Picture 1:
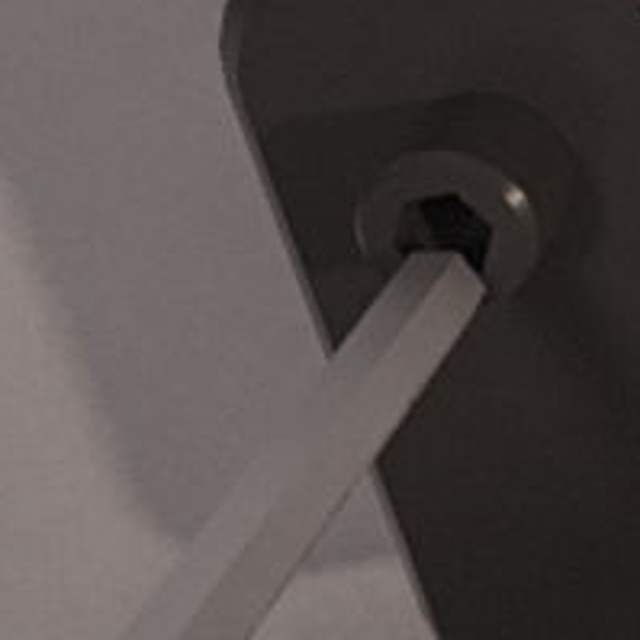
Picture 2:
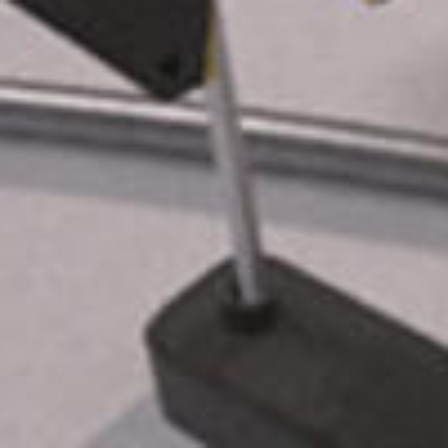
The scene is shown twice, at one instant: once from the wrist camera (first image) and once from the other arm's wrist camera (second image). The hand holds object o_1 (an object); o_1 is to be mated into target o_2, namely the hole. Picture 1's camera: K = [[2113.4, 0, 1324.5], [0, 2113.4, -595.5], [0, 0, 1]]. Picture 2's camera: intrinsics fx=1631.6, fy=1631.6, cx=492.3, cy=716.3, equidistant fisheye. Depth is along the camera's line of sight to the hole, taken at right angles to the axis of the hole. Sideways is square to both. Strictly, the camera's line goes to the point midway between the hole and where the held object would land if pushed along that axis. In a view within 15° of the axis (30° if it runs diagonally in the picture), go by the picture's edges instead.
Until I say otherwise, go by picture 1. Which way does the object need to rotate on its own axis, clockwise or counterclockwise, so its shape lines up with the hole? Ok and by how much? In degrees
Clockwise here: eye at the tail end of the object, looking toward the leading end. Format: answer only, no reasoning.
Counterclockwise, 10 degrees
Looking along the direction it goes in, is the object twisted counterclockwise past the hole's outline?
No.
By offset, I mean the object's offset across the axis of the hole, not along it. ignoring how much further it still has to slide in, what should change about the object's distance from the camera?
make it closer
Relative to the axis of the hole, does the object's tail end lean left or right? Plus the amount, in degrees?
Left, 2 degrees
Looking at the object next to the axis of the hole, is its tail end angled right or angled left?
Left
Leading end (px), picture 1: [443, 284]
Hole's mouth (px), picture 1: [442, 236]
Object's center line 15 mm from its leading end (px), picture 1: [252, 547]
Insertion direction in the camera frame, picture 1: [0.03, -0.25, 0.97]
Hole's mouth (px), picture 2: [247, 286]
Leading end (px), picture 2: [257, 294]
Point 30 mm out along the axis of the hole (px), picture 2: [219, 89]
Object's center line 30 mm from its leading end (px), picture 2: [220, 99]
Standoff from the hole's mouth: 0.0 cm
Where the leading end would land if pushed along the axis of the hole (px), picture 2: [257, 295]
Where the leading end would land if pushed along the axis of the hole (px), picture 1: [445, 280]
